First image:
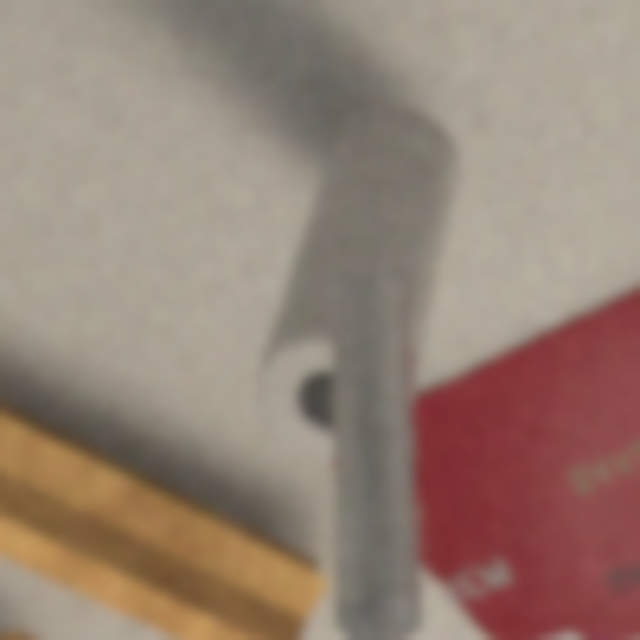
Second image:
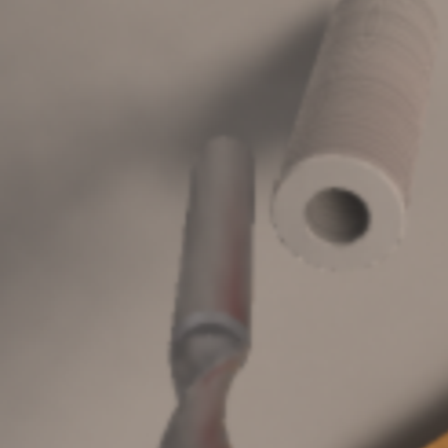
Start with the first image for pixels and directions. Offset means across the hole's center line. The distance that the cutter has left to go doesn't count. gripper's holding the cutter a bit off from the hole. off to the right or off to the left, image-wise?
to the right
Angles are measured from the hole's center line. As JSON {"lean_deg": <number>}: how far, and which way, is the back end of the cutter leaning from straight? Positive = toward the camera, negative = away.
{"lean_deg": -7}
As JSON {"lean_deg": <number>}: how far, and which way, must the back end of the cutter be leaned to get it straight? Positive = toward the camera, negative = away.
{"lean_deg": 7}
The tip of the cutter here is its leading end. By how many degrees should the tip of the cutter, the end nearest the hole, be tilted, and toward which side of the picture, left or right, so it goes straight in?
12° to the right
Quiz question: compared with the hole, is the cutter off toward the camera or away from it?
Toward it
